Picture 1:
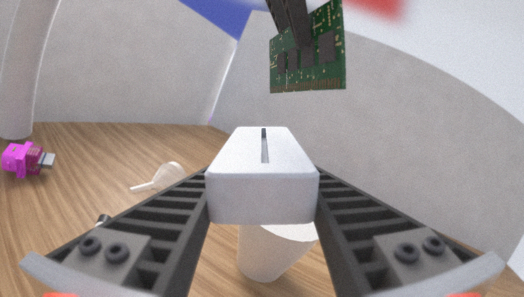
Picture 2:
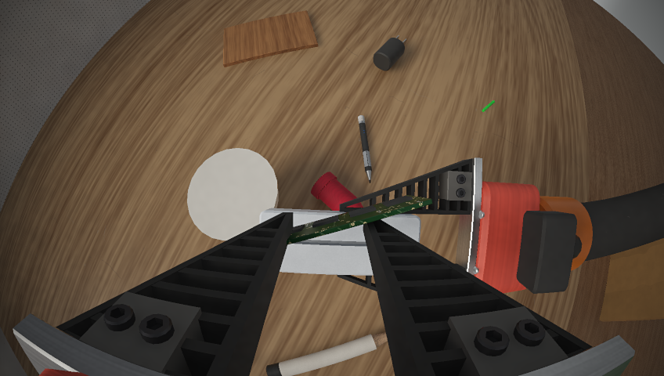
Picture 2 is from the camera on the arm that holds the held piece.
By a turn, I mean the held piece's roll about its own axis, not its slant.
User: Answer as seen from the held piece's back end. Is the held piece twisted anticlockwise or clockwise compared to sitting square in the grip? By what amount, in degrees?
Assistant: 18 degrees anticlockwise
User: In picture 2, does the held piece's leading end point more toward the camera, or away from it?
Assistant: away
